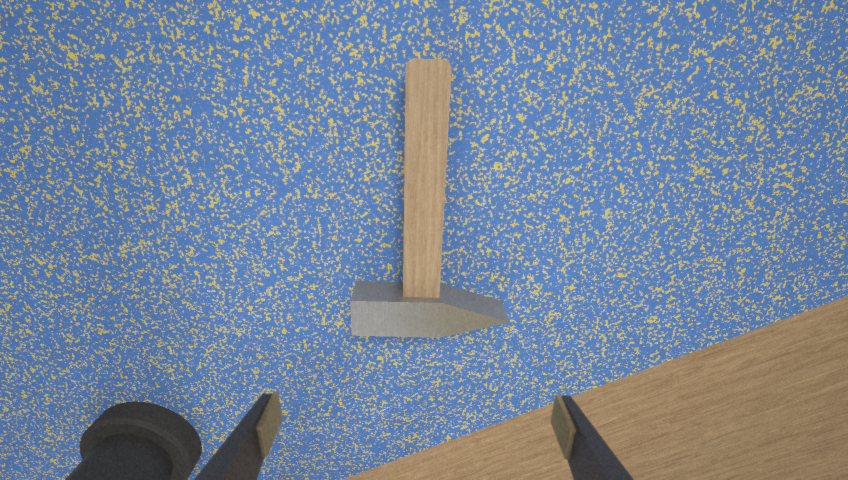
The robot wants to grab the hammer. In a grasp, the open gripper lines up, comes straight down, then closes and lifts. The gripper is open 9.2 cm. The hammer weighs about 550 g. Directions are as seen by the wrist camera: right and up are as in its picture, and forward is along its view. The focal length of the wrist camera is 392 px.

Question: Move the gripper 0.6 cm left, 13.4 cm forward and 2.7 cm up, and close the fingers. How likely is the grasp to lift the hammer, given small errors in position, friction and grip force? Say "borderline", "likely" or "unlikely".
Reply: likely

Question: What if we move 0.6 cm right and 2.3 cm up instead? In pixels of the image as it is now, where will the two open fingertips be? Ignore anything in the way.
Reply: [297, 336] and [568, 339]

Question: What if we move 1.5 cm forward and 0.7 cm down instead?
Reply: [295, 406] and [539, 408]

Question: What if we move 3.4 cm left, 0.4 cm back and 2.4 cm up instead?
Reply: [171, 337] and [453, 340]

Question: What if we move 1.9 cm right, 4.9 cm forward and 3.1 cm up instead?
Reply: [361, 294] and [559, 296]

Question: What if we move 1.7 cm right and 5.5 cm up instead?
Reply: [330, 242] and [601, 245]

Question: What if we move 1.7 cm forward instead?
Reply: [296, 386] and [538, 388]
